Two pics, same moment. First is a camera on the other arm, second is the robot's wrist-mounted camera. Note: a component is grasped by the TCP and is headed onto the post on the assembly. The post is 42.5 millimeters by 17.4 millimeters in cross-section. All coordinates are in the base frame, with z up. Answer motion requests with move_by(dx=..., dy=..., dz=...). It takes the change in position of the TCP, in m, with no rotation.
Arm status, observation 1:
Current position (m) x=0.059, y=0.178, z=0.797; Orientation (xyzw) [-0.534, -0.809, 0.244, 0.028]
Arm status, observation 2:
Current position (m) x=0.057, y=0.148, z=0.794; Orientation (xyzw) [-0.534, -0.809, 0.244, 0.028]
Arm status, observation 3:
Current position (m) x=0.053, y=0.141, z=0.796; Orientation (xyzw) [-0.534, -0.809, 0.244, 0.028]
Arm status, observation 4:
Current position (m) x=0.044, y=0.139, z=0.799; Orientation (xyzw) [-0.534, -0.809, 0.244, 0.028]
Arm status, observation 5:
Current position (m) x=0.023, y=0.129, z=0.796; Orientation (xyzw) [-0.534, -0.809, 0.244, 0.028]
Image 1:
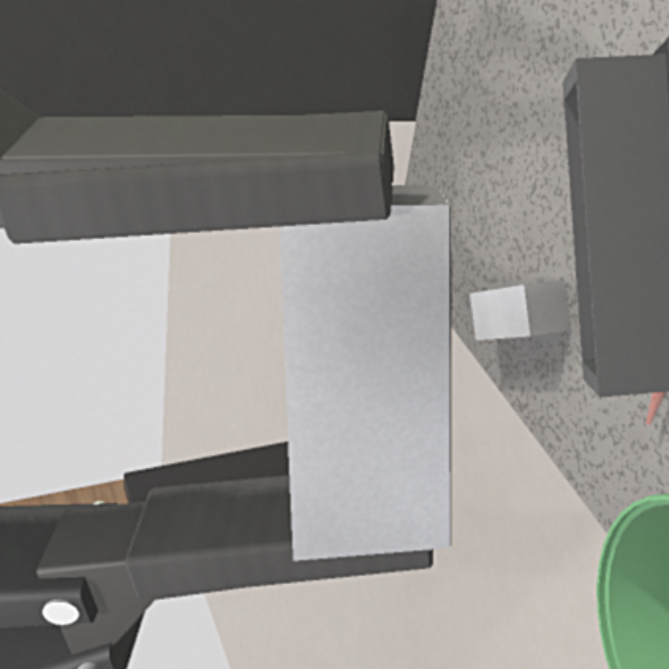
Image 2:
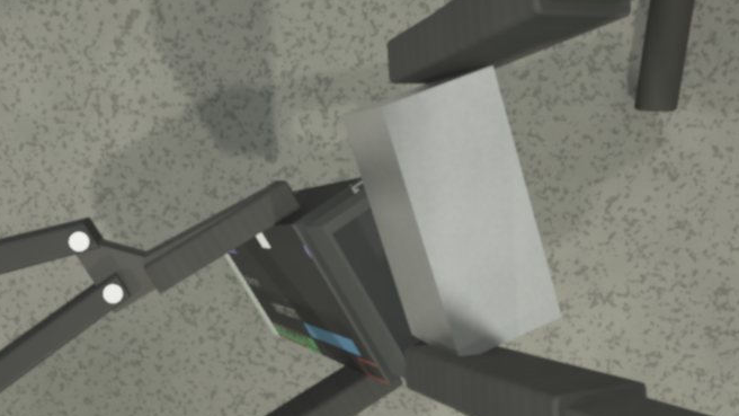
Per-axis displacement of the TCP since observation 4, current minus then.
x=-0.021, y=-0.010, z=-0.003
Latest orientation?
[-0.534, -0.809, 0.244, 0.028]
